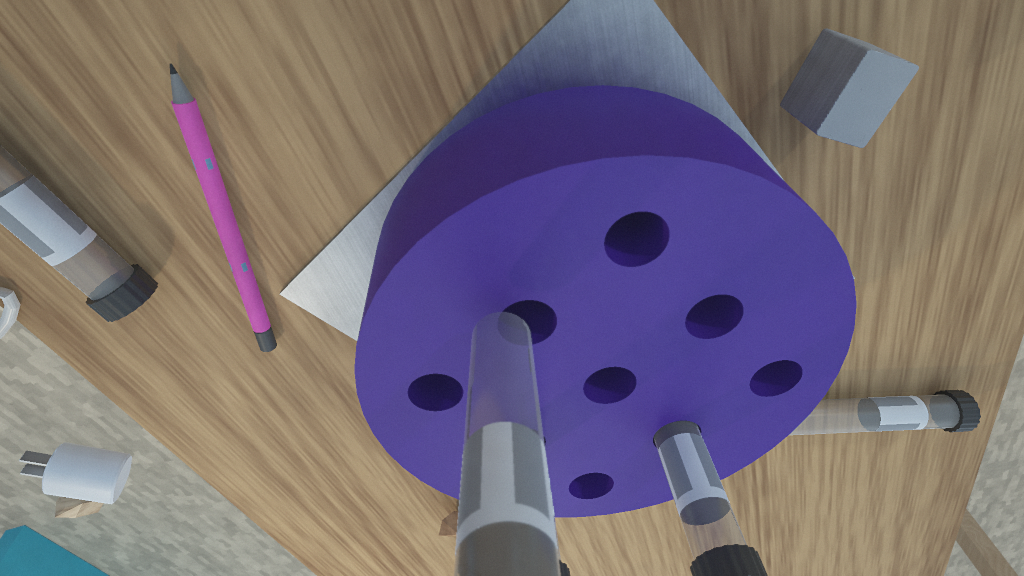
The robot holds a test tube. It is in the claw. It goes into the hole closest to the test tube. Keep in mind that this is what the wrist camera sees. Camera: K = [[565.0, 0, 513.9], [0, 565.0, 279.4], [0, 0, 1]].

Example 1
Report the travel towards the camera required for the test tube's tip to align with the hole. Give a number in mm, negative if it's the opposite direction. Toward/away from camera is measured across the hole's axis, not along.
-5
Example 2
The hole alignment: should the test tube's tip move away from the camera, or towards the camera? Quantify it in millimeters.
Away, 5 mm
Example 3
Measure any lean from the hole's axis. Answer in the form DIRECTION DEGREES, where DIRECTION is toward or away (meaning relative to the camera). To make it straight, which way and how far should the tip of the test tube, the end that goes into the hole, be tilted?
toward 14
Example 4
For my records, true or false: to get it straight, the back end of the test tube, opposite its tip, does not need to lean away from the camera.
False
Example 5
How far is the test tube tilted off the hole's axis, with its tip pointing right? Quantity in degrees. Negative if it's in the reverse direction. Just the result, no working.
1
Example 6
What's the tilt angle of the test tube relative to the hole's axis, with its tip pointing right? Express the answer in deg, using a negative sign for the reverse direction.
1
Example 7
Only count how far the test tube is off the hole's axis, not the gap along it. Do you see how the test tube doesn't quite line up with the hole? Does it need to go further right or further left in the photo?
It needs to go further right.
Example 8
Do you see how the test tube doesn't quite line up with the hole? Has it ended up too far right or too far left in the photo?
It's ended up too far left.
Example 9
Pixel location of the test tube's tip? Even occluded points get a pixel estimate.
(501, 336)
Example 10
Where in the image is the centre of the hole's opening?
(527, 323)
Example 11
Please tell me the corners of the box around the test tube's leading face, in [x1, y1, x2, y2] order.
[475, 313, 527, 359]
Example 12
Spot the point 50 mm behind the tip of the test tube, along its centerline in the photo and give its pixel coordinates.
(503, 426)
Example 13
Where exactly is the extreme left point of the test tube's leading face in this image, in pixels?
(475, 339)
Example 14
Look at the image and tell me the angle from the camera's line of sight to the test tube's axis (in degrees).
29 degrees
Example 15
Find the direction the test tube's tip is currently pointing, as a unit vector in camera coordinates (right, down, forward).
[-0.03, -0.39, 0.92]
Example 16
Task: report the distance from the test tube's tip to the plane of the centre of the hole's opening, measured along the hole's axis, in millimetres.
11 mm
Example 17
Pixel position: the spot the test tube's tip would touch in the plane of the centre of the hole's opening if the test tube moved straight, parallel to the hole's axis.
(499, 316)
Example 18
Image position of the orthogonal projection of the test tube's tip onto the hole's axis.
(530, 343)
